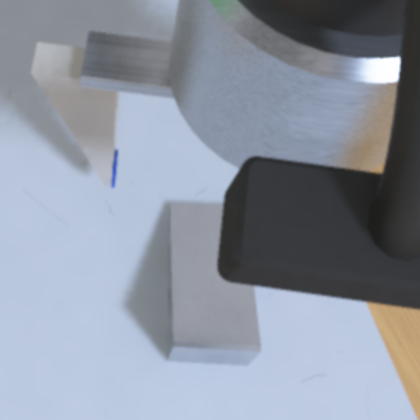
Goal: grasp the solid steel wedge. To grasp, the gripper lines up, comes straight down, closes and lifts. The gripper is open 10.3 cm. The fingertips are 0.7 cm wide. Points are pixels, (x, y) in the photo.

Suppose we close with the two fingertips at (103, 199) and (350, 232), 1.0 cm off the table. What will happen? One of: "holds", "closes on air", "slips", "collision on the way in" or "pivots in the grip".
closes on air
